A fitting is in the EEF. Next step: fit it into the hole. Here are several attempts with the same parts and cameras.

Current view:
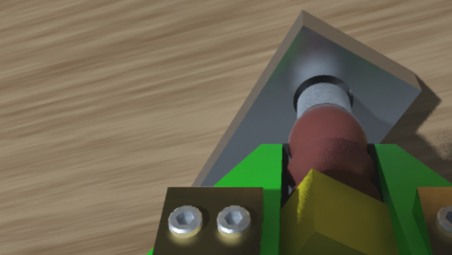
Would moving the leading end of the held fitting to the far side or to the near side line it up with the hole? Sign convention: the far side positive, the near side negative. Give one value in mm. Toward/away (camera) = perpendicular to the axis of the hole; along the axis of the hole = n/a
0.0
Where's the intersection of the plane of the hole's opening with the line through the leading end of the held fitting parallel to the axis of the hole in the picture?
(323, 101)

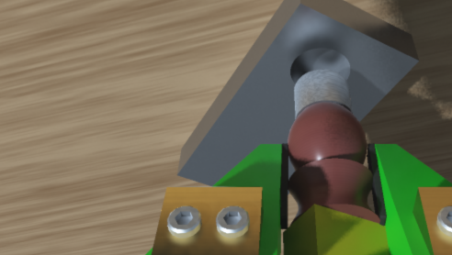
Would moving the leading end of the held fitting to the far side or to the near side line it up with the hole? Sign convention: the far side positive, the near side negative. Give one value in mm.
0.3
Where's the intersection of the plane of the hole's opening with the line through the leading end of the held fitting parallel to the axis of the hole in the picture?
(319, 70)

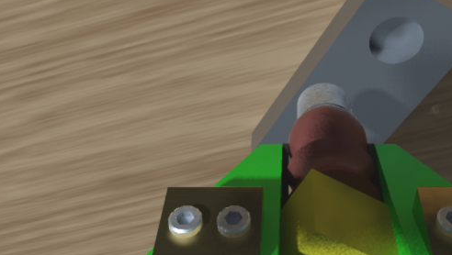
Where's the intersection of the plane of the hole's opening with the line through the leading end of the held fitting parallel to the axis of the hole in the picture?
(317, 58)
